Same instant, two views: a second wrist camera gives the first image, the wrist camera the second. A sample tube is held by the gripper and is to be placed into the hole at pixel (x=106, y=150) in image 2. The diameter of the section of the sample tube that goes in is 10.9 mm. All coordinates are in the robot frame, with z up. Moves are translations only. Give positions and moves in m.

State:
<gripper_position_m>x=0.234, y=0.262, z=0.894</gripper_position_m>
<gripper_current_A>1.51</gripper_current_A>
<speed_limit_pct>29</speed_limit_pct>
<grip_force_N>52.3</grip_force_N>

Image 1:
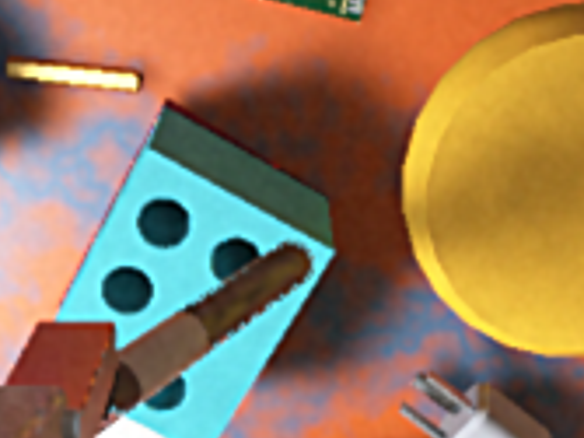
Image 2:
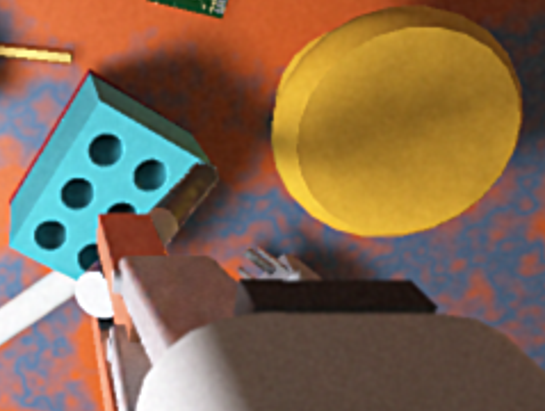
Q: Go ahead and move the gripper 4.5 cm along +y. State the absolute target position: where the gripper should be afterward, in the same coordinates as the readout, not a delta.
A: x=0.234, y=0.307, z=0.894
